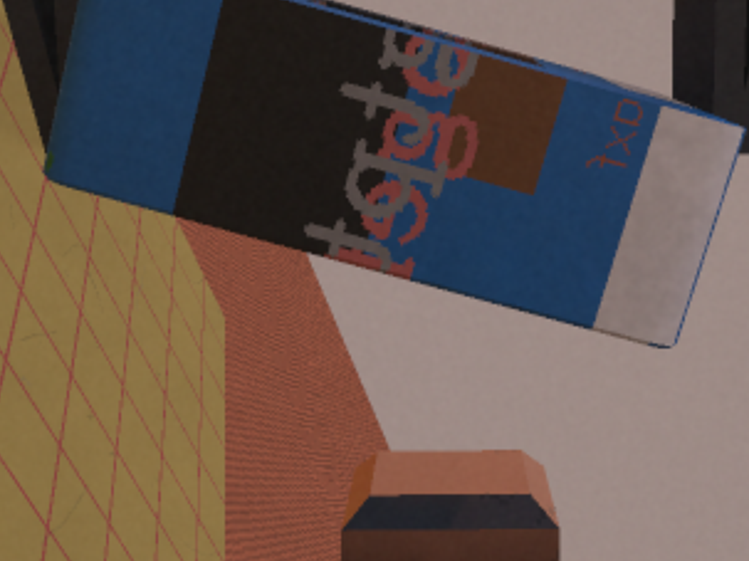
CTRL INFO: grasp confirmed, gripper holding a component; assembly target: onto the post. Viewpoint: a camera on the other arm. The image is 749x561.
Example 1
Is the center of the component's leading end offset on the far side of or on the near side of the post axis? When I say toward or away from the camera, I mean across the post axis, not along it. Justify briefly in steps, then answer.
Leading end at (378, 218), post at (449, 471)
Gap along the axis ≈ 20.0 mm
Pushed straight on, it lands at (383, 484)
Its miss has a component of 12.1 px to the near side
Scale that way ≈ 3.85 px/mm
Offset = 12.1 / 3.85 = 3.1 mm
So: near side
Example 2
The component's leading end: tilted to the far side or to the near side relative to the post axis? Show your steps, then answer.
If it were straight, the component would be seen about 84° from end-on
It's seen about 81° from end-on
Its rear end leans 84 - 81 = 3° to the near side, so its leading end points to the far side
So: far side
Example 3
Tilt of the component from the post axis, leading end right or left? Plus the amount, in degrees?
left, 16 deg
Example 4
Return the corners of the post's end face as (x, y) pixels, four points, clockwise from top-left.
(377, 451), (521, 450), (530, 493), (369, 495)
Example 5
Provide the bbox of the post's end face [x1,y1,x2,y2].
[369, 450, 530, 495]
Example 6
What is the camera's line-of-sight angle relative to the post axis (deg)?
73 deg
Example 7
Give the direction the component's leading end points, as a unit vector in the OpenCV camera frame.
[-0.27, 0.94, 0.22]
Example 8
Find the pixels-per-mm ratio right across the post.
13.0
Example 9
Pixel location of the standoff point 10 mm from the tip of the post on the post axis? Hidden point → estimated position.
(448, 344)
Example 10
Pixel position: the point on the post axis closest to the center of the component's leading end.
(446, 212)
